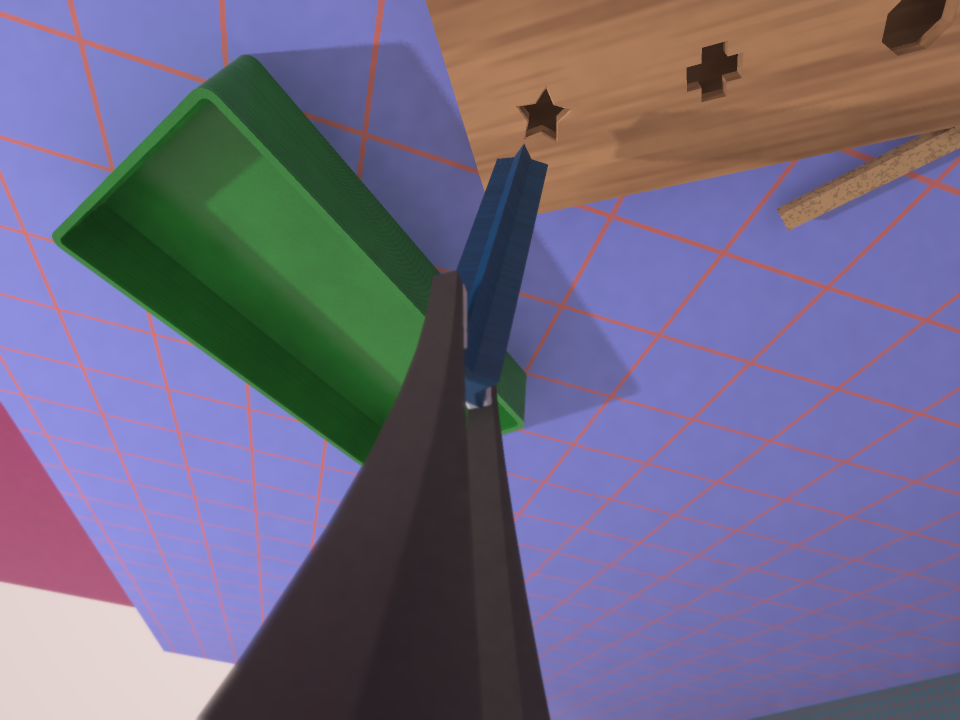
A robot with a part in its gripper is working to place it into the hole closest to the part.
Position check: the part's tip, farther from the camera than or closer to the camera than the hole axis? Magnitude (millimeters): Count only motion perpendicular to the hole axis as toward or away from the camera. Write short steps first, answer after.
Tip at (522, 167), hole at (543, 117)
Gap along the axis ≈ 15.0 mm
Pushed straight in, it lands at (524, 142)
Its miss has a component of 25.9 px farther from the camera
Scale that way ≈ 3.8 px/mm
Offset = 25.9 / 3.8 = 6.8 mm
=> 6.8 mm farther
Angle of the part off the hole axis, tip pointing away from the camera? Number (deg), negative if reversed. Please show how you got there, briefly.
If it were straight, the part would be seen about 26° from end-on
It's seen about 28° from end-on
Its rear end leans 28 - 26 = 2° farther from the camera, so its tip points closer to the camera
=> -2
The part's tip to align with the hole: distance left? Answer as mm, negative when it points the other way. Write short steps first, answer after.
Tip at (522, 167), hole at (543, 117)
Gap along the axis ≈ 15.0 mm
Pushed straight in, it lands at (524, 142)
Its miss has a component of 16.5 px left
Scale that way ≈ 3.75 px/mm
Offset = 16.5 / 3.75 = 4.4 mm
=> -4.4
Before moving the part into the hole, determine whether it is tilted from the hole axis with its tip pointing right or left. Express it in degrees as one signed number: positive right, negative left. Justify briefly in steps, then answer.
Tip at (522, 167)
50 mm back along its center line: (484, 296)
If it were straight, that would be at (510, 292)
The difference has a component of 25.0 px left
At about 5.34 px/mm, that's 25.0 / 5.34 = 4.7 mm
Its rear end leans asin(4.7 / 50) = 5° that way, so its tip points right
=> 5
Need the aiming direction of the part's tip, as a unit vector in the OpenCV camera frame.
[0.19, -0.73, 0.66]
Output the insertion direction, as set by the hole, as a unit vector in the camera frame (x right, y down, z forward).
[0.10, -0.72, 0.69]
